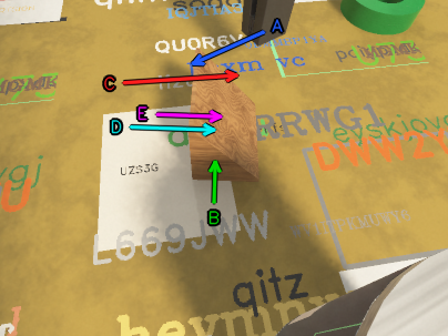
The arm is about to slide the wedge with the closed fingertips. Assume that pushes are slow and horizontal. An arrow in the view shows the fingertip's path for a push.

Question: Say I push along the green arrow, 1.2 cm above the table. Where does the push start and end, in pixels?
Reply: From (214, 202) to (215, 162)

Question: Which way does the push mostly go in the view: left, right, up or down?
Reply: up

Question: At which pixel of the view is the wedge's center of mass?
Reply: (217, 124)

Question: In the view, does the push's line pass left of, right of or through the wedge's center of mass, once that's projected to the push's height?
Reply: Through it

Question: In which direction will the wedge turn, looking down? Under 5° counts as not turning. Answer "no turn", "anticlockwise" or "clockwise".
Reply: no turn
